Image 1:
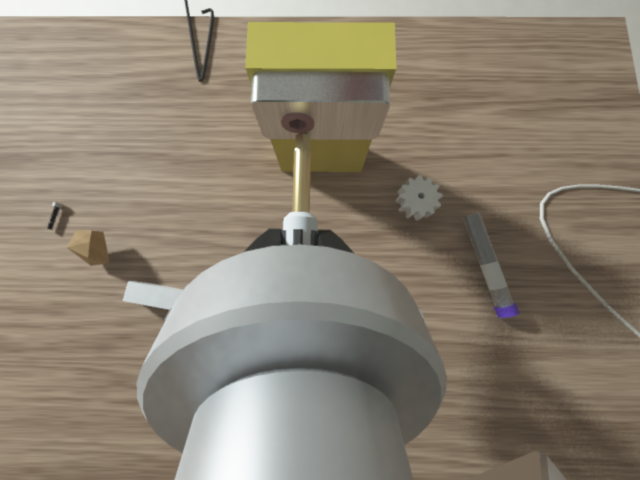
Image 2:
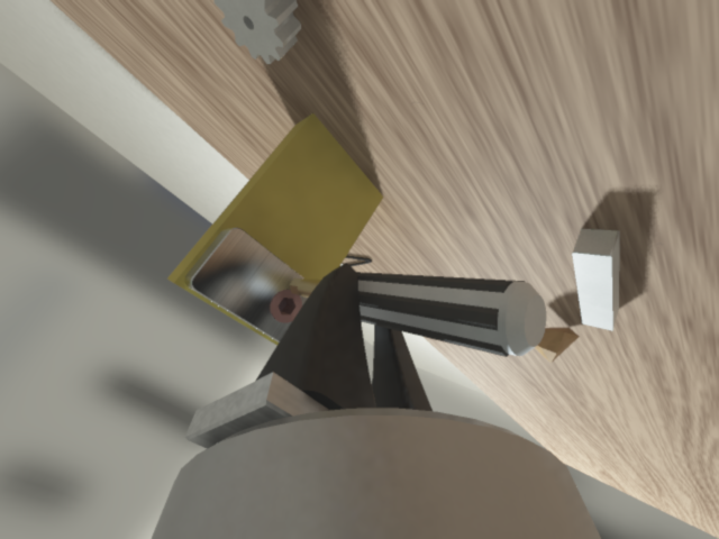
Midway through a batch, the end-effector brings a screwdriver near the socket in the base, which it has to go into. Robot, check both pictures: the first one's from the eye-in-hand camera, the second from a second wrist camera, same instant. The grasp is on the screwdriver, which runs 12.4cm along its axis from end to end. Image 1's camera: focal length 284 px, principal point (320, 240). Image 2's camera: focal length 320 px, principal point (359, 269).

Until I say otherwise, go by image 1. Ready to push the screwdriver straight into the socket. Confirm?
No. Tilt the screwdriver's rear end 3° toward the viewer, pivoting on its tip. Roll it 4° anticlockwise, as seen from its rear end. Shift the screwdriver 3.1 mm to the left and 11.5 mm toward the viewer. Then guide it straight in.
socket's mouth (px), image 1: (297, 124)
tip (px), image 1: (303, 136)
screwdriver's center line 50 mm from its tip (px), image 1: (300, 220)
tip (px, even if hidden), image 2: (296, 286)
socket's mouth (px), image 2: (287, 306)
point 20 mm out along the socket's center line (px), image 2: (304, 312)
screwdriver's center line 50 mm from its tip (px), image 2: (352, 294)
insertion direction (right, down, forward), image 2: [-0.61, -0.06, 0.79]
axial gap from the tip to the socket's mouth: 0.4 mm
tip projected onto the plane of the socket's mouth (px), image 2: (296, 286)
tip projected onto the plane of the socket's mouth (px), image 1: (303, 135)
